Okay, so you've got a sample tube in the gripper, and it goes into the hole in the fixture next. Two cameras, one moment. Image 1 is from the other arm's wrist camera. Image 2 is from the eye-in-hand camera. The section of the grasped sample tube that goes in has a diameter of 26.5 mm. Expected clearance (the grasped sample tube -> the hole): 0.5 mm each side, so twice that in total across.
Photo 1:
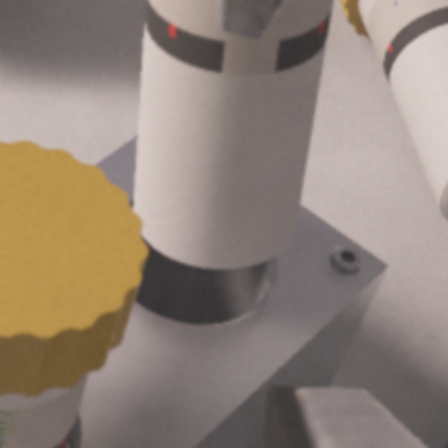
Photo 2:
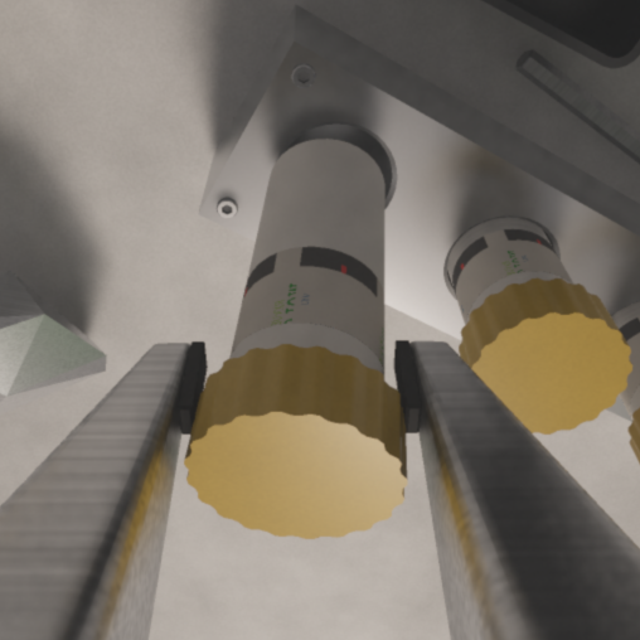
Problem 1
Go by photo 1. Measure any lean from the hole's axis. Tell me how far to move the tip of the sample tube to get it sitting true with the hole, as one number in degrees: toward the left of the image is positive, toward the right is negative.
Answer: 9°

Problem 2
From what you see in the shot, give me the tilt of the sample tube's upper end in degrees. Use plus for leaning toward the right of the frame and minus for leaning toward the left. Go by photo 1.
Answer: -9°

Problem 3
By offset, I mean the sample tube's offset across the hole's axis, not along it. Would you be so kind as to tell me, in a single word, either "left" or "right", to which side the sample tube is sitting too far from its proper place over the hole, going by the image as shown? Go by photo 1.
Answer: right

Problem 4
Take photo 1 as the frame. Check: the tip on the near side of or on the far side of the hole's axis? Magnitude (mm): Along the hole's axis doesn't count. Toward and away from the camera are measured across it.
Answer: Far side, 2.4 mm

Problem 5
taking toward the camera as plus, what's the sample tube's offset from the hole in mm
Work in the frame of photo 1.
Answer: -2.4 mm

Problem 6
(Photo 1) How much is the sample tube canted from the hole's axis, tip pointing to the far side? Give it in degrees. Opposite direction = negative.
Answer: -4
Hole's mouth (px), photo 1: (190, 255)
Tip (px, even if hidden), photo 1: (214, 218)
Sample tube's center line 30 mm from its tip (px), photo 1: (231, 67)
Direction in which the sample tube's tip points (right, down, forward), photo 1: [0.02, 0.76, 0.65]
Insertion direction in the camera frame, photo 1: [-0.11, 0.67, 0.73]
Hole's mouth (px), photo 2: (335, 180)
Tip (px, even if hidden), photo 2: (326, 186)
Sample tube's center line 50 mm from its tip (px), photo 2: (309, 348)
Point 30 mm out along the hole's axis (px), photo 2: (340, 243)
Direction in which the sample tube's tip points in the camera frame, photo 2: [0.09, -0.64, 0.76]
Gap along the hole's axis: 7.7 mm
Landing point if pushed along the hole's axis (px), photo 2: (325, 172)
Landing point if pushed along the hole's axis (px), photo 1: (204, 249)
